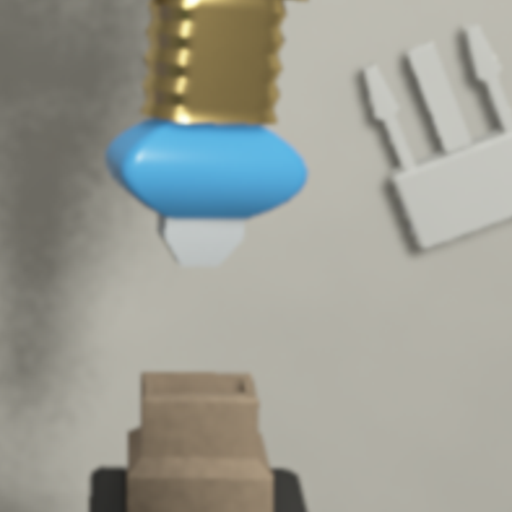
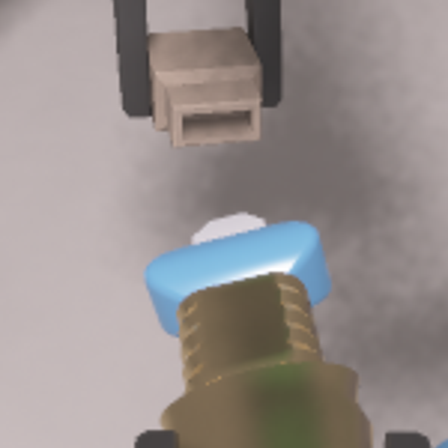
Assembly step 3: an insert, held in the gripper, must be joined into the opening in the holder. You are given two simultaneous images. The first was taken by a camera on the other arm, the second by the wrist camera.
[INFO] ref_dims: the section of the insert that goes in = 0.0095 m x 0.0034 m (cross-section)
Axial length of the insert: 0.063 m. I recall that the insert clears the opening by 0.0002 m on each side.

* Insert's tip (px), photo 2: (228, 221)
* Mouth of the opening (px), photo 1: (198, 383)
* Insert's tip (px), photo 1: (197, 264)
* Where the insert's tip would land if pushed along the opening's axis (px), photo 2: (215, 182)
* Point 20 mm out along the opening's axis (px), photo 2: (244, 199)
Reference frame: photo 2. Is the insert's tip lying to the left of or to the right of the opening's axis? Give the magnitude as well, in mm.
Left, 2.9 mm
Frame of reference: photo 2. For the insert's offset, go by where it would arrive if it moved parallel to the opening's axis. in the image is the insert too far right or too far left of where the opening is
too far left
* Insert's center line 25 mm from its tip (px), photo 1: (213, 51)
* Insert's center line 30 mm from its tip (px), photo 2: (257, 390)
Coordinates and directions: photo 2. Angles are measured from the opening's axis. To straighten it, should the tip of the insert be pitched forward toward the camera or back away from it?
The tip should be pitched back away from the camera.
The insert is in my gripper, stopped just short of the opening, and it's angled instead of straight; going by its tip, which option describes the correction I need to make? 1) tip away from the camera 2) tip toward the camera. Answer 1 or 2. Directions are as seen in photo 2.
1
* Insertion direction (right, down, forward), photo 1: [0.00, 0.99, 0.16]
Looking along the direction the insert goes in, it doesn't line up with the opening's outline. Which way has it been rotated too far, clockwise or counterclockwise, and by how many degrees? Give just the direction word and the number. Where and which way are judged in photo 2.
counterclockwise 14
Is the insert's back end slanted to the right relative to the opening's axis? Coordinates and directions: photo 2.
No
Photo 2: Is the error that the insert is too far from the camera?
Yes
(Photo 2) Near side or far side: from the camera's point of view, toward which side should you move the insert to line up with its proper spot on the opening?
Near side
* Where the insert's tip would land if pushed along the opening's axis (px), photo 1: (196, 347)
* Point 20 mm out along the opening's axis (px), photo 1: (201, 208)
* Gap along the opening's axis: 10.3 mm
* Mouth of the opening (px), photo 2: (217, 124)
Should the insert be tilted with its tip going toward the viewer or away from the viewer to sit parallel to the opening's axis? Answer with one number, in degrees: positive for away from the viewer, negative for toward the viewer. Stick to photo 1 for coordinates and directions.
6
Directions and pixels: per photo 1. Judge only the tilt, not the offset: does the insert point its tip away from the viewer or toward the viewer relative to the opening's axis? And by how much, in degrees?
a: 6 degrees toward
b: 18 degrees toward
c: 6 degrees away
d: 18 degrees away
a
